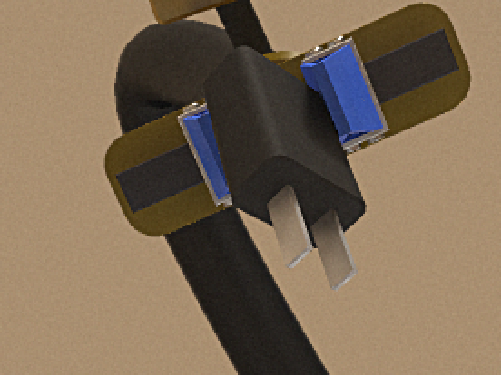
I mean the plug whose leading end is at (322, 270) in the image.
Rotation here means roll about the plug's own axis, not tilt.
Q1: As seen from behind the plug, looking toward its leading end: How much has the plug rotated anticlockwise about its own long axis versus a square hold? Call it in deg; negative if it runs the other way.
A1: -28
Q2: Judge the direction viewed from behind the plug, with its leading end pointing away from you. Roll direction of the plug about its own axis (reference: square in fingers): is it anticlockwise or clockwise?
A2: clockwise
